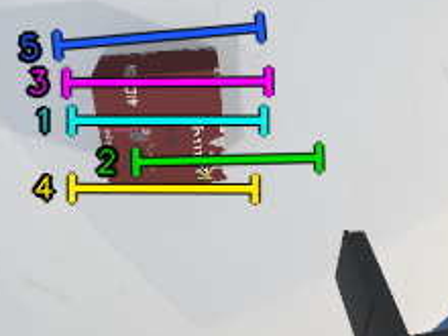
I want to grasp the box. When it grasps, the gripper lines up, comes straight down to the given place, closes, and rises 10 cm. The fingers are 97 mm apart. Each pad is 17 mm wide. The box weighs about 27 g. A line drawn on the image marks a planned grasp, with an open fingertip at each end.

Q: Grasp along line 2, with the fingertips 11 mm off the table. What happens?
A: A finger hits the box on the way in.
